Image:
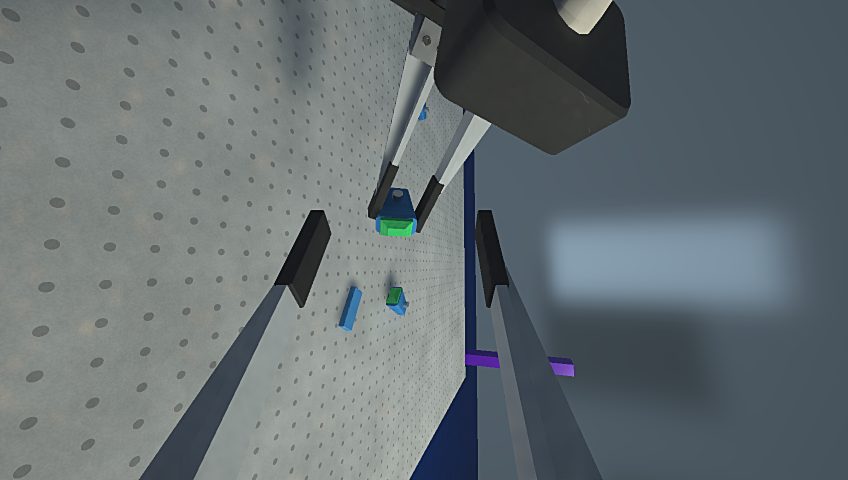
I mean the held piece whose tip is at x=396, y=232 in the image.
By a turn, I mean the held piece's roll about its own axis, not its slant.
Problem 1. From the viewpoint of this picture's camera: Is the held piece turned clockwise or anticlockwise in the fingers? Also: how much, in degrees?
Anticlockwise, 19.8°

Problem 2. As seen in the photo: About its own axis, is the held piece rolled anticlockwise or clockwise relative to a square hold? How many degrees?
Anticlockwise, 19.8°

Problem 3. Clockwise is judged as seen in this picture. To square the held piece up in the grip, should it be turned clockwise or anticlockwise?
Clockwise

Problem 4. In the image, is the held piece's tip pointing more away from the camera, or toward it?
Toward
